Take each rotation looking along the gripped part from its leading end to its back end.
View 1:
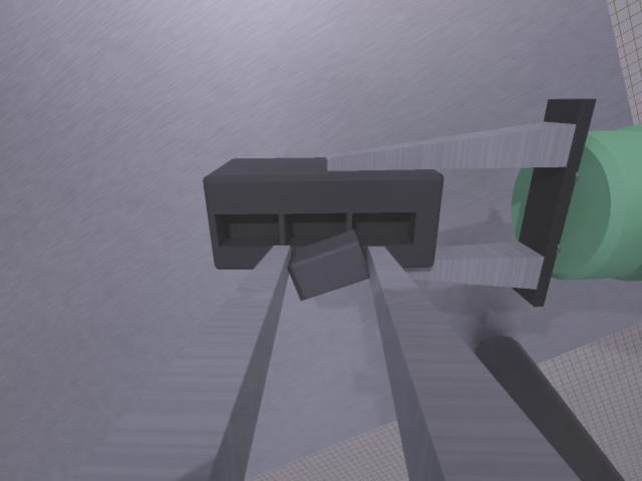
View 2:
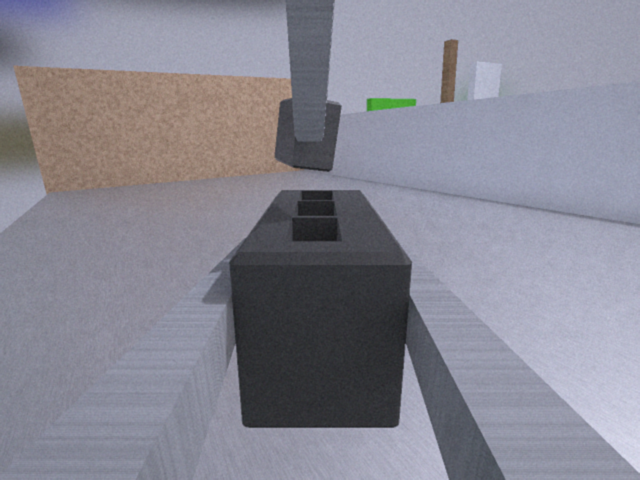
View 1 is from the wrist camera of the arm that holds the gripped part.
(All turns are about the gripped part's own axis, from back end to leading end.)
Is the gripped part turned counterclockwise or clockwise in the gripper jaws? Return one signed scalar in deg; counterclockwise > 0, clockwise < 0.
-20.4
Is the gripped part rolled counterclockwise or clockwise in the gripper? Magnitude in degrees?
clockwise, 20.4°
